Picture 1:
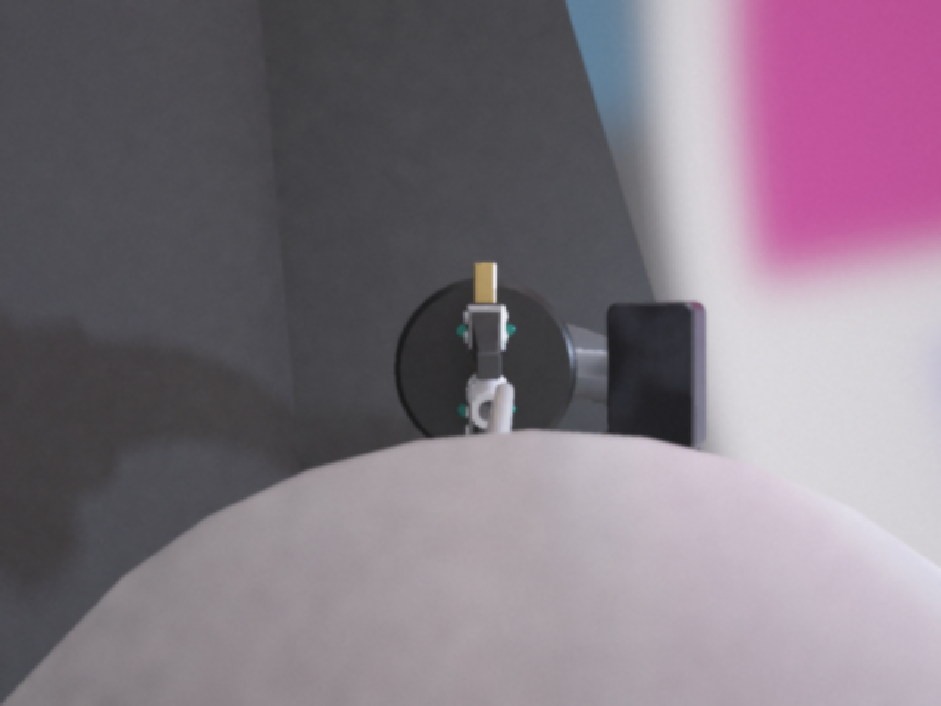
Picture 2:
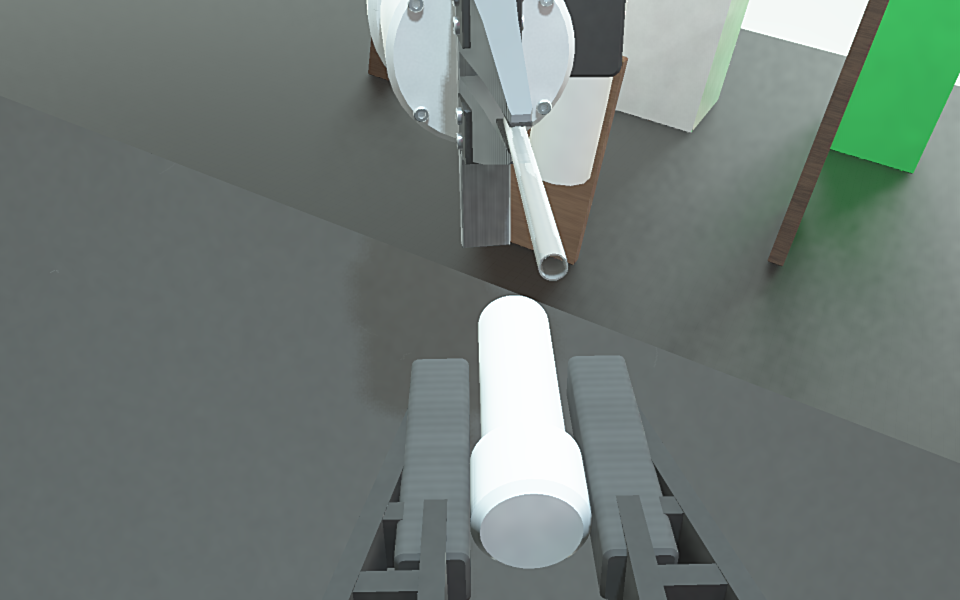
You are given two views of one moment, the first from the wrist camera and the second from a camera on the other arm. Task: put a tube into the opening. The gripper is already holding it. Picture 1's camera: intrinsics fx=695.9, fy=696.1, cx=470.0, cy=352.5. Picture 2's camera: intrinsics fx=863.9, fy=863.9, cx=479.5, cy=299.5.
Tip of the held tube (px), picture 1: (504, 391)
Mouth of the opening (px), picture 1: (489, 411)
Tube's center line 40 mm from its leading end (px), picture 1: (498, 424)
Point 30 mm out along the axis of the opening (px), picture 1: (491, 432)
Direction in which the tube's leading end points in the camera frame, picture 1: [0.07, -0.11, 0.99]
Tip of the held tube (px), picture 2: (553, 267)
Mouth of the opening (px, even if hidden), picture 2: (513, 324)
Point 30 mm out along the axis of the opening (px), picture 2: (505, 237)
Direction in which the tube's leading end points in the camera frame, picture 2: [0.04, 0.45, -0.89]
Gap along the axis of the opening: 11.3 mm
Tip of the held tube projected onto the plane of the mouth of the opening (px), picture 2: (559, 302)
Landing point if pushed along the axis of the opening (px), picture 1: (502, 385)
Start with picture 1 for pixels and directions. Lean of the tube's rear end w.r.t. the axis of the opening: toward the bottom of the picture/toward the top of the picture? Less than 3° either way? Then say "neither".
neither
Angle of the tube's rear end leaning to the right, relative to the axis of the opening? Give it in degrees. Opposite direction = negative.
-4
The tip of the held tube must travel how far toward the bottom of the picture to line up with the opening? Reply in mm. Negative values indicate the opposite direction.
7.1
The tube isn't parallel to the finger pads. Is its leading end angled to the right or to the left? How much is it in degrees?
Right, 5°
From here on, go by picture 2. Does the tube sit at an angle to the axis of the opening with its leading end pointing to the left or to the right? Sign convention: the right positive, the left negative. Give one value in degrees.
2
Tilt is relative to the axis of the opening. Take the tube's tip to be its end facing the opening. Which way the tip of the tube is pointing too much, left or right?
It points too much to the right.
